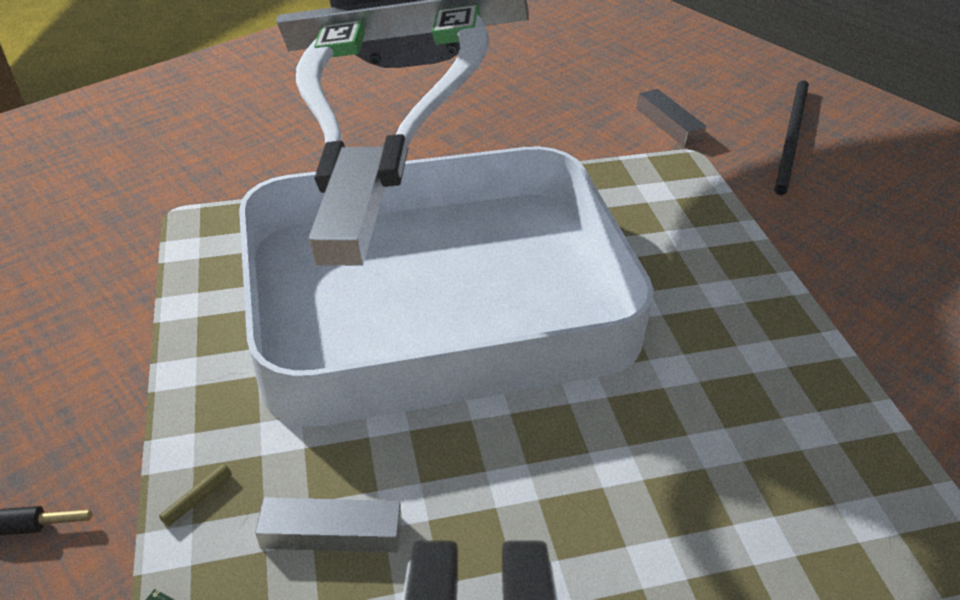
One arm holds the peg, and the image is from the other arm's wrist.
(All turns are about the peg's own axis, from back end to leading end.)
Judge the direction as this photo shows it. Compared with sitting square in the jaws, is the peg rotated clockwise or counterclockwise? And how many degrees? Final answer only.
clockwise, 7 degrees
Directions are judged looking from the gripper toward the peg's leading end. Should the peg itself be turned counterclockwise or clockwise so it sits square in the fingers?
clockwise
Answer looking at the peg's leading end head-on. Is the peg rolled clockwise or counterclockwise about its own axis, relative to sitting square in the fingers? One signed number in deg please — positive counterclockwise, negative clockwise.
-7
